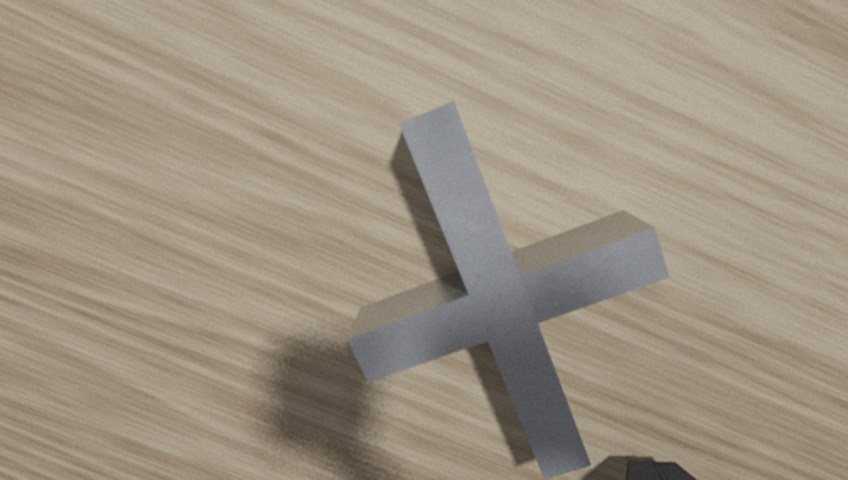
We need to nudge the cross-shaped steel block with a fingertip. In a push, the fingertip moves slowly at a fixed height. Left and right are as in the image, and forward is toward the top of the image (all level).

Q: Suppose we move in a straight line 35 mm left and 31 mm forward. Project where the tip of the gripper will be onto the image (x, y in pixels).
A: (545, 382)

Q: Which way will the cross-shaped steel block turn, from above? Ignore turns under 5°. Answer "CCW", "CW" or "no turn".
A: CW

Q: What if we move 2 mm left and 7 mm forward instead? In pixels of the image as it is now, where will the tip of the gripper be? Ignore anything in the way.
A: (645, 451)

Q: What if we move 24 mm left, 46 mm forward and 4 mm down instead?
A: (582, 331)

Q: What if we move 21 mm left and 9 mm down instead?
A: (575, 451)
